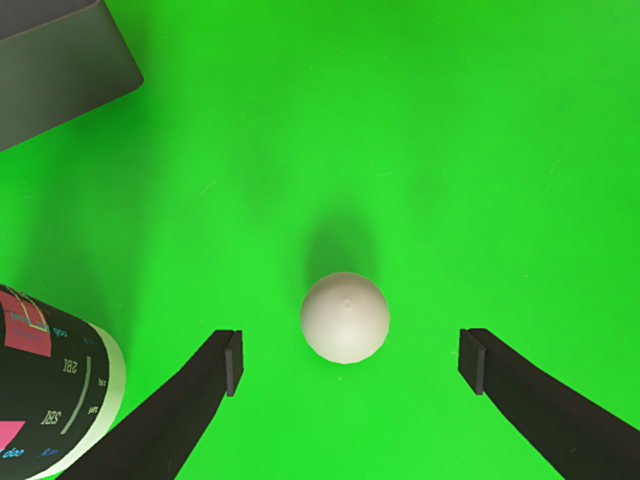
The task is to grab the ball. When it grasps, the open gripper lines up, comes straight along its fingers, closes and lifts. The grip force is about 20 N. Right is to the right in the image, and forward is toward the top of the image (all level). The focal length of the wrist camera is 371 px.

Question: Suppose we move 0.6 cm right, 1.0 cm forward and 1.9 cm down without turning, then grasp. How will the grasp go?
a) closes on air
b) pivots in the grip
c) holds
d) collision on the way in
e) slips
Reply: e

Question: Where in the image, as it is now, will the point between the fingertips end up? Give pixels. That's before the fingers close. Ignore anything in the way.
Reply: (360, 332)

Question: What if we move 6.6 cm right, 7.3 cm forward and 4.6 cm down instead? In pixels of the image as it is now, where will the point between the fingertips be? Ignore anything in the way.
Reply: (463, 226)

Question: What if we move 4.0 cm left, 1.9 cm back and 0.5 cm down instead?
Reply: (231, 411)

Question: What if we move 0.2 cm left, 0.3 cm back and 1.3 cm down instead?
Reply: (342, 366)

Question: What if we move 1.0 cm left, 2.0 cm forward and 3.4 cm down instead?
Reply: (320, 318)
